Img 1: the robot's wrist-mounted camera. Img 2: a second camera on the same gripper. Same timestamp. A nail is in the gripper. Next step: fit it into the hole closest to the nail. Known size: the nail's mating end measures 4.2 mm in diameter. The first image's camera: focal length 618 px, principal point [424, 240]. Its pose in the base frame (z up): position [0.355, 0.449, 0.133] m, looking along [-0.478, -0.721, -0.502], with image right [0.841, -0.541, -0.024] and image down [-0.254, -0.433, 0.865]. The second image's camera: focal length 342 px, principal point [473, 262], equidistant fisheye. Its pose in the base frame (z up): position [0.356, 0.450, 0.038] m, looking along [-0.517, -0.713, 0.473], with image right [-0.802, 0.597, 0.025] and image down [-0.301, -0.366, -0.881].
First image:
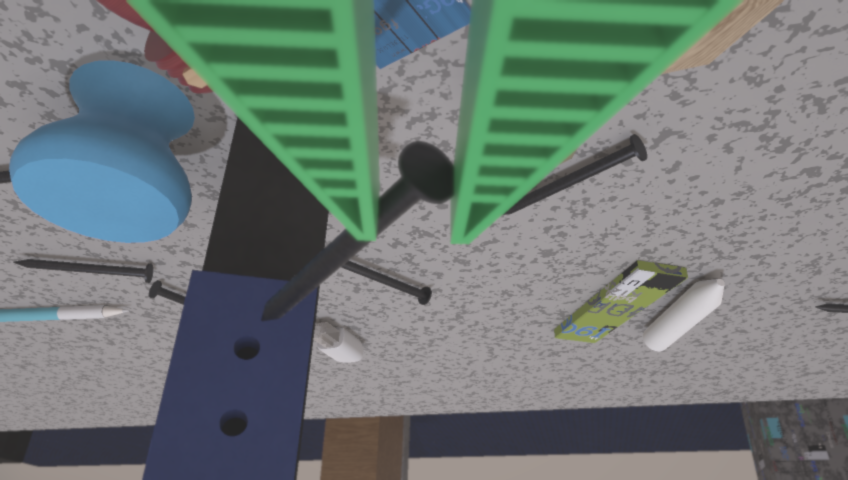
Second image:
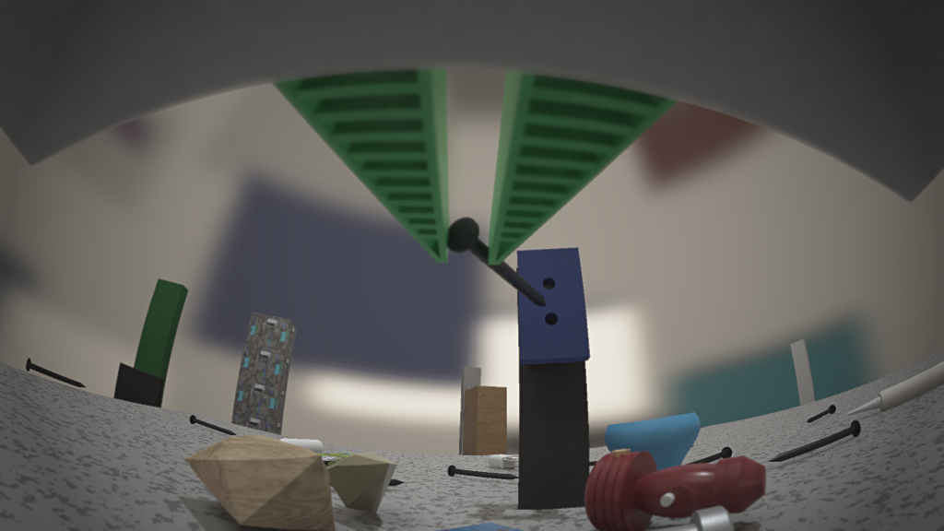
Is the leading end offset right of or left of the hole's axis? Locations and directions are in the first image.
right

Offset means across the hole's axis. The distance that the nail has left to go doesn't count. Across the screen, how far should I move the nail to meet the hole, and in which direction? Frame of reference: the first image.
3.4 mm to the left

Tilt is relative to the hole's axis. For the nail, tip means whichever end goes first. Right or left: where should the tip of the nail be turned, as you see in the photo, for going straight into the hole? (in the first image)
right

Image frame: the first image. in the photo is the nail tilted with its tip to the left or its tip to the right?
left
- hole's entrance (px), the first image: [246, 347]
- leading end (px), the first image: [262, 320]
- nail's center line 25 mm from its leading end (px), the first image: [316, 271]
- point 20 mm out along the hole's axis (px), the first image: [244, 313]
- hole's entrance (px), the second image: [551, 318]
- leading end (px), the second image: [545, 305]
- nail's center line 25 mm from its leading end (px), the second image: [519, 283]
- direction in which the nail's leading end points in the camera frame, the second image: [0.51, 0.39, 0.77]
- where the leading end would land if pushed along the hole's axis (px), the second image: [543, 319]
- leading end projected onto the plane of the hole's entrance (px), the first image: [262, 348]

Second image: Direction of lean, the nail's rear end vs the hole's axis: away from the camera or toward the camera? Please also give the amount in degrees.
6 deg toward

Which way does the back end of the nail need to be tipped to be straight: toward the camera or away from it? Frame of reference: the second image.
The back end needs to be tipped away from the camera.

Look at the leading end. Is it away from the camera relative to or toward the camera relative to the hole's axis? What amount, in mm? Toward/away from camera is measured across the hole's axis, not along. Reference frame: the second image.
0.9 mm toward
